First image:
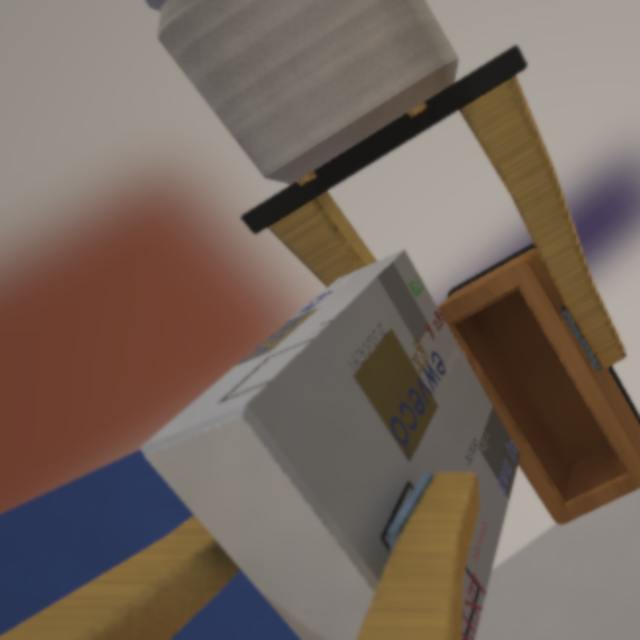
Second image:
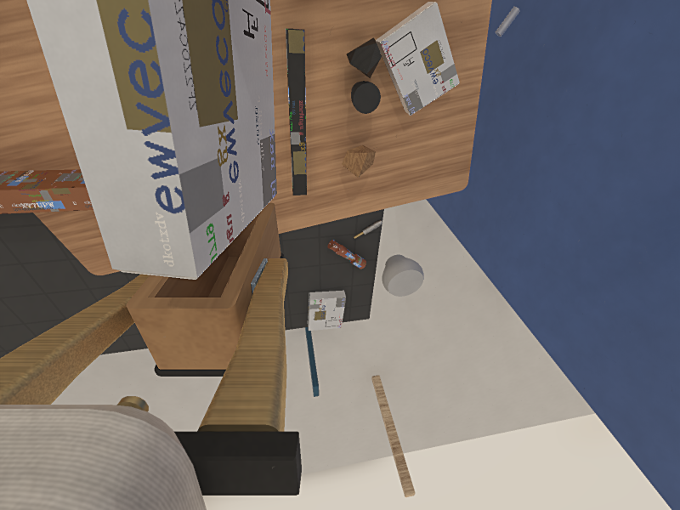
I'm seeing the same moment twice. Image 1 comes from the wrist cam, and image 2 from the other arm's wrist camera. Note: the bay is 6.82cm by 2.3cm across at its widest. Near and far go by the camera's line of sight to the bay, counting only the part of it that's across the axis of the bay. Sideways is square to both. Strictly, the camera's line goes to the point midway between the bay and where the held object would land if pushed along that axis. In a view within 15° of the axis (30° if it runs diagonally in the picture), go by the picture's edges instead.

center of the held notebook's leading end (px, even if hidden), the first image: (436, 370)
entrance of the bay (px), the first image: (543, 403)
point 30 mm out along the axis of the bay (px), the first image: (531, 439)
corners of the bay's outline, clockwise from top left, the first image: (453, 325), (518, 290), (626, 474), (565, 503)
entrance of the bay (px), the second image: (218, 242)
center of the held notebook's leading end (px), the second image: (218, 224)
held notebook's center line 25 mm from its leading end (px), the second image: (207, 141)
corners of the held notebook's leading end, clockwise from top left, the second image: (119, 273), (231, 193), (274, 197), (194, 280)
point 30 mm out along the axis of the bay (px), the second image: (200, 175)
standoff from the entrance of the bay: 24.2 mm
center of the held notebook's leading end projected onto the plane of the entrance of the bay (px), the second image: (233, 283)
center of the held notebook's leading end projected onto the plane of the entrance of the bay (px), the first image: (455, 347)
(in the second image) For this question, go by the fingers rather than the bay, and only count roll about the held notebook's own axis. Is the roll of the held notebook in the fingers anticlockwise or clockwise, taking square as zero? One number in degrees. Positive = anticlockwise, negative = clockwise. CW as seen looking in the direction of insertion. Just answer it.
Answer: 22
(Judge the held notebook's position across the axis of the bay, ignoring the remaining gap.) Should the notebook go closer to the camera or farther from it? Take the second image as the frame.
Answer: Farther
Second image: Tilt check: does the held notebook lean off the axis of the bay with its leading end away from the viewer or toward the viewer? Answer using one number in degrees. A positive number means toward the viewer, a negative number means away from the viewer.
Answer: 5
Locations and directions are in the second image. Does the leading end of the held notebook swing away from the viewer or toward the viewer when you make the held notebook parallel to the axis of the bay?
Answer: away
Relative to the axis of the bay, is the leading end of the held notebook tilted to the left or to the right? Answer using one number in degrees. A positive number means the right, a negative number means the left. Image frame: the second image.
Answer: -6
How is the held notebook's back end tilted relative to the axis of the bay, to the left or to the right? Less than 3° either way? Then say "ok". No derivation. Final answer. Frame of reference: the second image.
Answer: right
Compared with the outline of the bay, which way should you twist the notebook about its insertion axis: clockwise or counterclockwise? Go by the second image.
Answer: Twist it counterclockwise.
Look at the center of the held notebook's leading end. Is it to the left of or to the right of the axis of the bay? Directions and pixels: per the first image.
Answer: left
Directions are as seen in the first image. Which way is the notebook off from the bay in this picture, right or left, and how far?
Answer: Left, 31.5 mm
